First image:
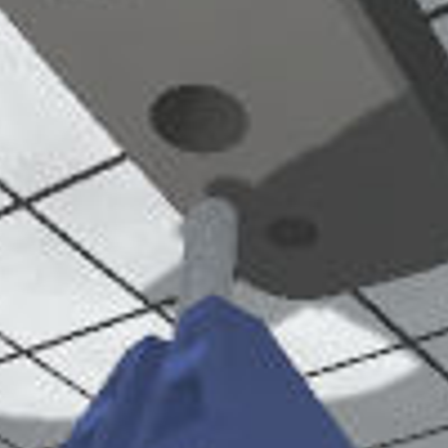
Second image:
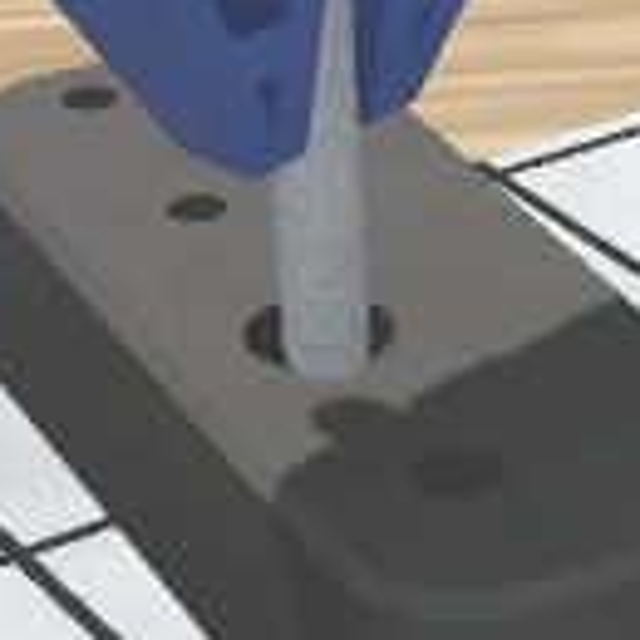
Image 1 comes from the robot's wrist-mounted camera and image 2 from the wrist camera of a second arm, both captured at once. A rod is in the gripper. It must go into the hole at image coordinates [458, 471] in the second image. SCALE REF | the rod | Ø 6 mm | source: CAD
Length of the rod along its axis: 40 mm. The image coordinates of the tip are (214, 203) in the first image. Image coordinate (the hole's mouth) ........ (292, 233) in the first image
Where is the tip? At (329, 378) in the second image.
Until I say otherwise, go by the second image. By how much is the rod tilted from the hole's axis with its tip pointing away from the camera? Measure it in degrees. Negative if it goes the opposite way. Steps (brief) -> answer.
Tip at (329, 378)
20 mm back along its center line: (312, 119)
If it were straight, that would be at (312, 119)
The difference has a component of 0.0 px toward the camera
At about 6.48 px/mm, that's 0.0 / 6.48 = 0.0 mm
Its tail end leans asin(0.0 / 20) = 0° that way
=> 0

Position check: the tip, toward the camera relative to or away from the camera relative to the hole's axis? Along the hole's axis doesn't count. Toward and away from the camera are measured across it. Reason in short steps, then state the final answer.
The second image: tip at (329, 378), hole at (458, 471)
The first image: tip at (214, 203), hole at (292, 233)
Let g be the gap along the axis, d the offset away from the second image's camera, and s the offset to the right in the second image
s ≈ -8.5 mm
In the second image it looks 6.9 mm out along the axis: 0.85 g + 0.52 d + 0.01 s = 6.9
In the first image it looks -3.1 mm out along the axis: 0.79 g - 0.61 d - 0.06 s = -3.1
Solving: g = 2.6 mm, d = 9.2 mm
=> Away

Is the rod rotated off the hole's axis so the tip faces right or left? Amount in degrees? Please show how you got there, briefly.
Tip at (329, 378)
20 mm back along its center line: (312, 119)
If it were straight, that would be at (312, 119)
The difference has a component of 0.0 px right
At about 15.04 px/mm, that's 0.0 / 15.04 = 0.0 mm
Its tail end leans asin(0.0 / 20) = 0° that way
=> 0°
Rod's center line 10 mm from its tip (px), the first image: (207, 270)
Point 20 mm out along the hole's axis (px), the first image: (285, 368)
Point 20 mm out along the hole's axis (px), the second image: (447, 212)
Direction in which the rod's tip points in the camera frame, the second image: [-0.02, 0.84, 0.54]
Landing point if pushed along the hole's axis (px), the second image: (331, 410)
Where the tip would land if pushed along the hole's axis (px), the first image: (216, 186)

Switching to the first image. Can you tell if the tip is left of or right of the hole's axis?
Left

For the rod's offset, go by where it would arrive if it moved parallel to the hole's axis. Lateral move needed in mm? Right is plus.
9.7 mm
